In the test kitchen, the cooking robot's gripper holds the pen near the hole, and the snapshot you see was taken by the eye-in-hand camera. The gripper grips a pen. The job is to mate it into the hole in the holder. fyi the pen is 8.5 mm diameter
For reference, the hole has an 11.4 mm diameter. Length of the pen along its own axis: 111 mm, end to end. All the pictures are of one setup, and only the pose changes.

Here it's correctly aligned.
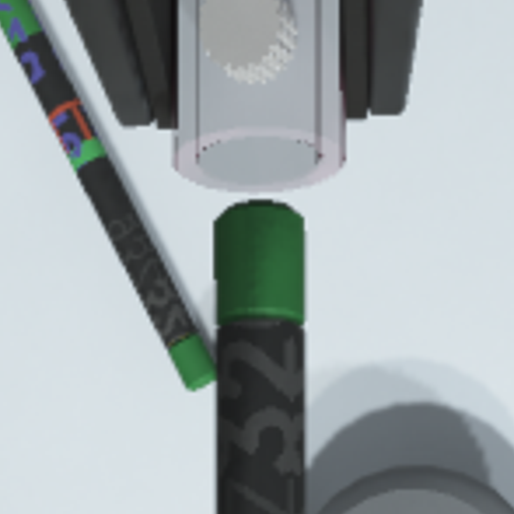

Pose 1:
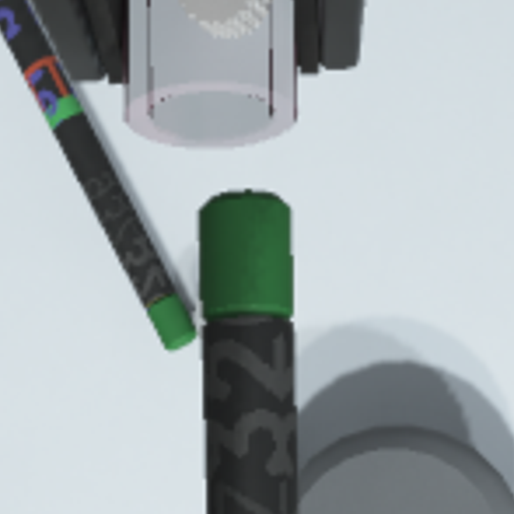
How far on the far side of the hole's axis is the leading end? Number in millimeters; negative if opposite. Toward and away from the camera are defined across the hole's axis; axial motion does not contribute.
-4.2
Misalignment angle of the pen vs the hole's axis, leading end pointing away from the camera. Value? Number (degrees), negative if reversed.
-3
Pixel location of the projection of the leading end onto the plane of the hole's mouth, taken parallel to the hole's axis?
[243, 98]

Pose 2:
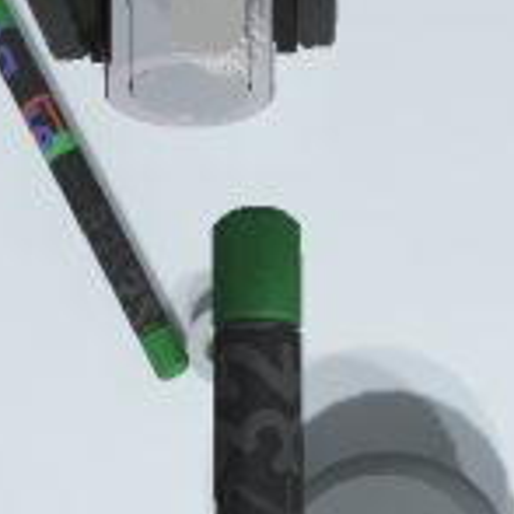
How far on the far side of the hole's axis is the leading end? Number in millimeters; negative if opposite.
0.4
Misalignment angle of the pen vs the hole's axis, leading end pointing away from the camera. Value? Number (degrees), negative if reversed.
1
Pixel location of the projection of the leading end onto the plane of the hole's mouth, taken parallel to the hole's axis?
[255, 93]
